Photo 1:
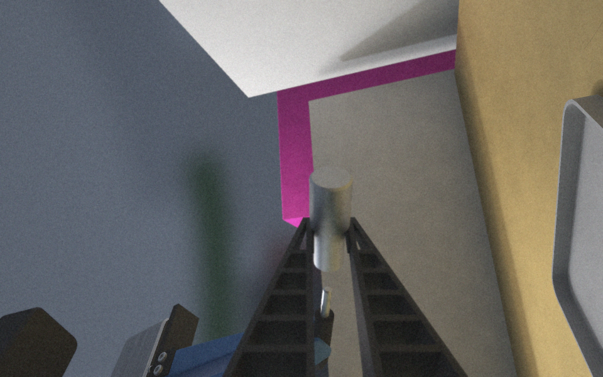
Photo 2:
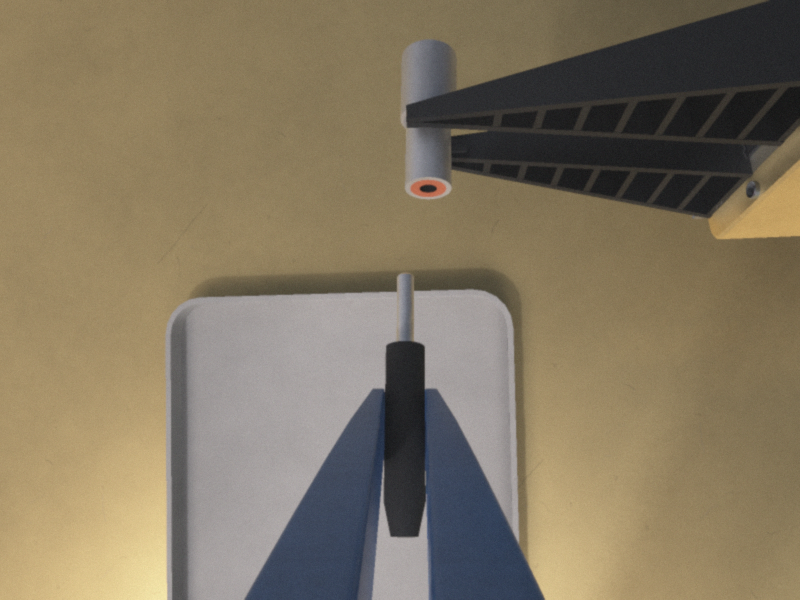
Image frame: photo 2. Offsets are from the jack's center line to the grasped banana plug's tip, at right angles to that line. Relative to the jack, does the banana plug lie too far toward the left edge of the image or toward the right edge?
It lies too far toward the left edge.
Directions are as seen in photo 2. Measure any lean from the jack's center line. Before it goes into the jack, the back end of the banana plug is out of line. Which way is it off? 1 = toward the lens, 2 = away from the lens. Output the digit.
1
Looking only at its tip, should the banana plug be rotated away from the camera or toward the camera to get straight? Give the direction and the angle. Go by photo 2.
Toward the camera, 3.4°
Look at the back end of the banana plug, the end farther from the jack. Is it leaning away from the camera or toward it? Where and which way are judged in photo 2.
Toward it
